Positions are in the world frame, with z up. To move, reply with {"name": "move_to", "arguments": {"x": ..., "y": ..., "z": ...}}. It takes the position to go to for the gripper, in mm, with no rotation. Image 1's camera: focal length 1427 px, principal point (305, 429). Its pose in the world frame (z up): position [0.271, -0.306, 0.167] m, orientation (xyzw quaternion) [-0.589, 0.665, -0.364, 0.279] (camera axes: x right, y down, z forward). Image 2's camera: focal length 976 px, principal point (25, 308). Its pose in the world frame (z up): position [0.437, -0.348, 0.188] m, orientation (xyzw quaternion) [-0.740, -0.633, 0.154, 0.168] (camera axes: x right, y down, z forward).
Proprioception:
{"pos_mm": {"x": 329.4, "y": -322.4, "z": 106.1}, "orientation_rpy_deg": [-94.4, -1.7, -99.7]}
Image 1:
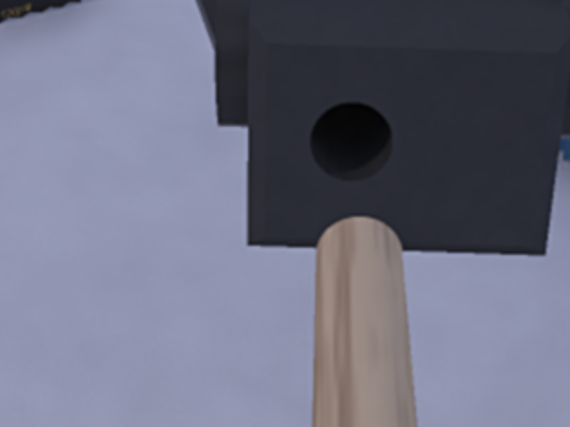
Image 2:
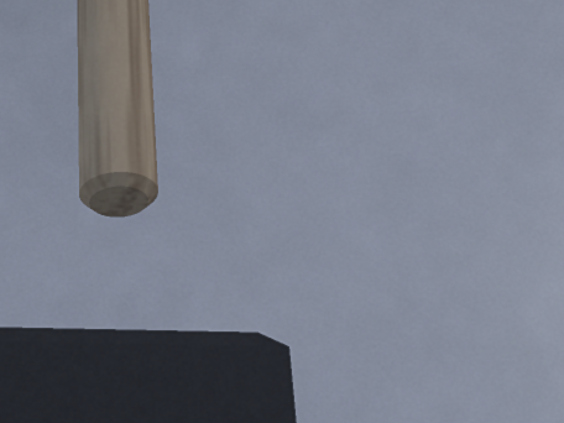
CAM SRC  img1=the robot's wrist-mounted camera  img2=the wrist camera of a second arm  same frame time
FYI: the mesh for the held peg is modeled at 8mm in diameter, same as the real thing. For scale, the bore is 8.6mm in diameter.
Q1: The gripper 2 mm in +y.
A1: {"name": "move_to", "arguments": {"x": 329.4, "y": -320.4, "z": 106.1}}
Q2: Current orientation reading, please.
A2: [-94.4, -1.7, -99.7]
